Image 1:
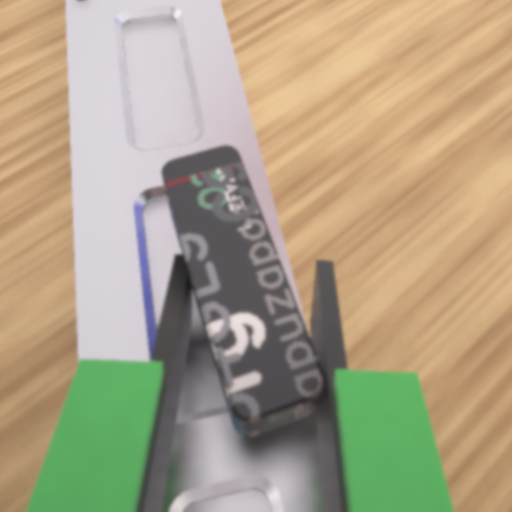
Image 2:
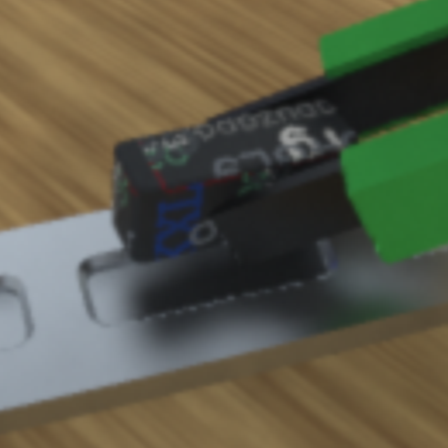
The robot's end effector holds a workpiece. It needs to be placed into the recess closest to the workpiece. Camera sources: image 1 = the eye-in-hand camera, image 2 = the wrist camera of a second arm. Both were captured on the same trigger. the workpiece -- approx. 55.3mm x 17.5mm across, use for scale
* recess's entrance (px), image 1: [189, 286]
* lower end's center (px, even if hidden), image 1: [236, 302]
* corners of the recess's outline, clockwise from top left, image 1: [139, 195], [208, 183], [250, 397], [165, 416]
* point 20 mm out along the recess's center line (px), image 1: [181, 246]
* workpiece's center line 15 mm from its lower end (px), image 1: [236, 279]
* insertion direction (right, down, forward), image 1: [-0.01, 0.60, 0.80]
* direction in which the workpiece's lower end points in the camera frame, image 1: [-0.03, 0.52, 0.85]
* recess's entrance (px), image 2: [207, 266]
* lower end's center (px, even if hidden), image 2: [229, 216]
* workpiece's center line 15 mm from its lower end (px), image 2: [235, 169]
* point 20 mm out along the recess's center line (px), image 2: [207, 205]
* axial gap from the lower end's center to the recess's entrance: 4.6 mm
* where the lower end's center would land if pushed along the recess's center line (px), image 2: [228, 229]
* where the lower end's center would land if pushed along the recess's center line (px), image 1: [237, 310]
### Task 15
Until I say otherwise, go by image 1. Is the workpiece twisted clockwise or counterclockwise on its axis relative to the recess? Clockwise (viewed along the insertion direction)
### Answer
counterclockwise
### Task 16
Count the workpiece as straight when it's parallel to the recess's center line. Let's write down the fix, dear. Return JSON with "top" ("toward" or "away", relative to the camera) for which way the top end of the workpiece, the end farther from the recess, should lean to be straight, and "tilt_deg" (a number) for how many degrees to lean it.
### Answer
{"top": "away", "tilt_deg": 5}
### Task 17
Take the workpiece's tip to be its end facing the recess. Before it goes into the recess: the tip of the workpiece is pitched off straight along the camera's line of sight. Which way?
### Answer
Away from the lens
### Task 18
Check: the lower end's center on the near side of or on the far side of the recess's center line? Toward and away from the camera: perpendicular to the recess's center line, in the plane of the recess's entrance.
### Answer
near side
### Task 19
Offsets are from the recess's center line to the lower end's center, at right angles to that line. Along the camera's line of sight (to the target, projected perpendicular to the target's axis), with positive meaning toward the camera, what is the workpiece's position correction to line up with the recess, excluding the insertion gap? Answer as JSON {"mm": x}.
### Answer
{"mm": -7.7}
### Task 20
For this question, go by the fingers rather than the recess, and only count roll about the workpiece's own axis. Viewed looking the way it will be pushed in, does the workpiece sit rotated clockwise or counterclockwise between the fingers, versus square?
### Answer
counterclockwise
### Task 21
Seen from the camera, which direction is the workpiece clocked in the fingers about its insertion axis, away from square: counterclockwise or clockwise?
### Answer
counterclockwise
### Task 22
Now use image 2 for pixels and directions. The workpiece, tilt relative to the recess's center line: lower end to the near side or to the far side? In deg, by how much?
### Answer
near side, 1 degree
